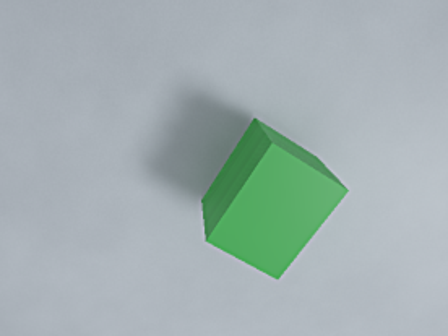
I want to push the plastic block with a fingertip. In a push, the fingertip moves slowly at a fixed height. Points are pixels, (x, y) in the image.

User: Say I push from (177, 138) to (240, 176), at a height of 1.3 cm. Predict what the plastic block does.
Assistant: It slides along with almost no turn.
